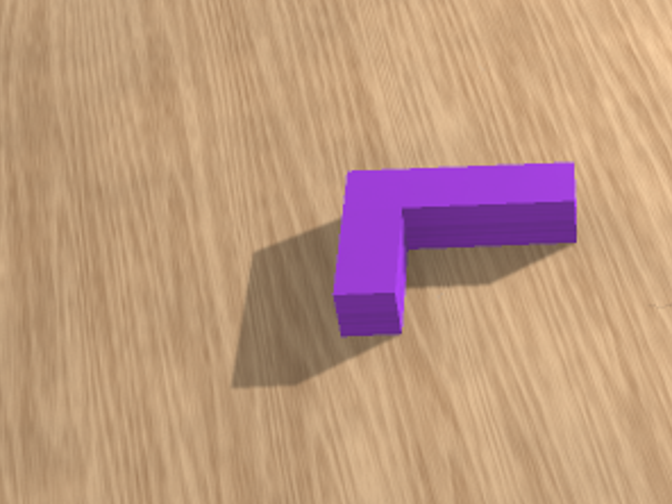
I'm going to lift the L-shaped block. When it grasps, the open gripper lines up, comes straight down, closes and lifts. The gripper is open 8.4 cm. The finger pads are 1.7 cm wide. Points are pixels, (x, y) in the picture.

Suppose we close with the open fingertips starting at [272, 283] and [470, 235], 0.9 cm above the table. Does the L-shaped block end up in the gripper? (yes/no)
no
